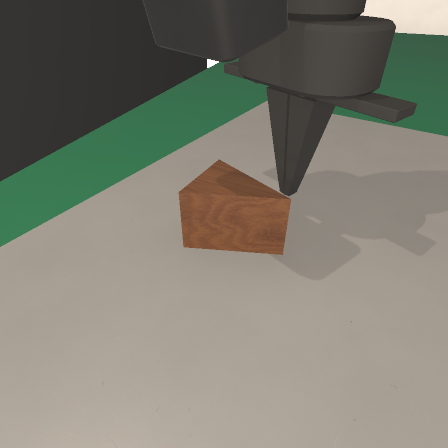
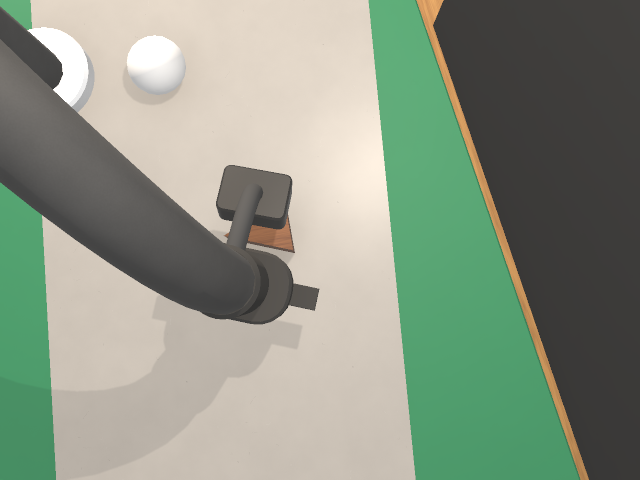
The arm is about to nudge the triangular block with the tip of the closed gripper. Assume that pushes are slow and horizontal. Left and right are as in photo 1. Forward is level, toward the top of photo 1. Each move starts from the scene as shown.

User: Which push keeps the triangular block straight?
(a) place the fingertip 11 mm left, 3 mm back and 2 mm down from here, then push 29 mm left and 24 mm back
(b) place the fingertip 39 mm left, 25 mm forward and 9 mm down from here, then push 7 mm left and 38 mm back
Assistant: (a)
